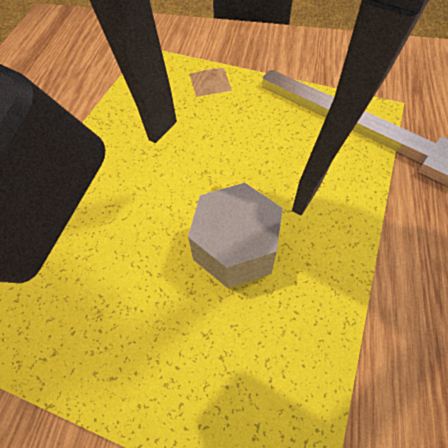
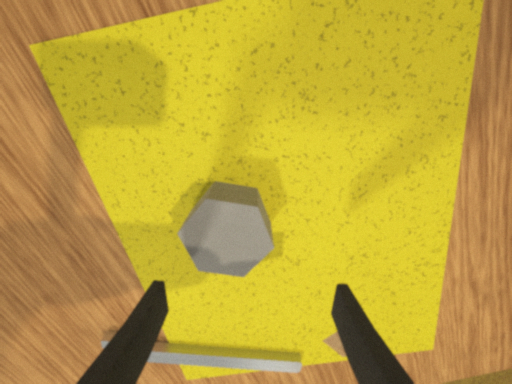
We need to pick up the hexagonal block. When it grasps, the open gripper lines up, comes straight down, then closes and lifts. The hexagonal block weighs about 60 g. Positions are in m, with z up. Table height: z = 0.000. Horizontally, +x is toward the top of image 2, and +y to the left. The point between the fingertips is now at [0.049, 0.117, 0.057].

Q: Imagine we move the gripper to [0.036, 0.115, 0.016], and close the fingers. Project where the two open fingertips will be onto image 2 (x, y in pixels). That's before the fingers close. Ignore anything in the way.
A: [193, 264] and [316, 266]

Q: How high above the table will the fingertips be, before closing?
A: 0.016 m

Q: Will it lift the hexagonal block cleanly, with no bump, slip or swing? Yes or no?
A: No

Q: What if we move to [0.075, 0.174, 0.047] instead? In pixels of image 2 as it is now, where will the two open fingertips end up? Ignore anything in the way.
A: [53, 242] and [222, 246]

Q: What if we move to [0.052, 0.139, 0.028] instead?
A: [147, 257] and [284, 259]

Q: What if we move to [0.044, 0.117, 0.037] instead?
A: [179, 276] and [322, 279]
